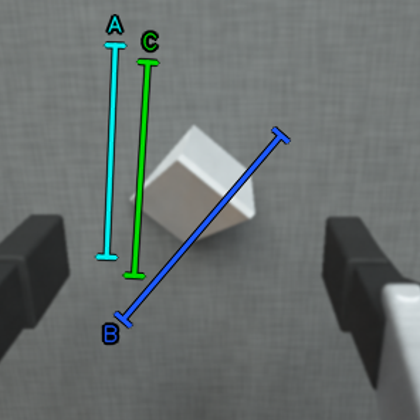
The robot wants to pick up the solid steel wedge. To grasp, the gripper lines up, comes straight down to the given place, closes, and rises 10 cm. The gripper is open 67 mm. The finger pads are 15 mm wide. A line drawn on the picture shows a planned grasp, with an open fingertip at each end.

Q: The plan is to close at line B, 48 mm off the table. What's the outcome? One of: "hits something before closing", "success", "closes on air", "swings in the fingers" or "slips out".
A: closes on air
